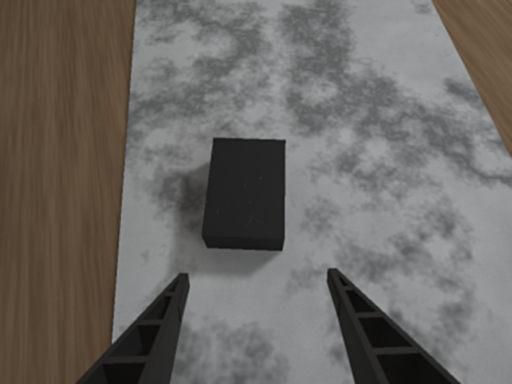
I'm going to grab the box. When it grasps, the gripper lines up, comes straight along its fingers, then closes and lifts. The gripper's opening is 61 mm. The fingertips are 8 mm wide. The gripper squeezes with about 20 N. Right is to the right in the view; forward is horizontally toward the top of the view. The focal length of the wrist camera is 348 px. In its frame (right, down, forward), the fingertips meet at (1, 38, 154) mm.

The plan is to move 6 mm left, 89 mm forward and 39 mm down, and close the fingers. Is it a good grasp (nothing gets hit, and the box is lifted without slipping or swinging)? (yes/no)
yes
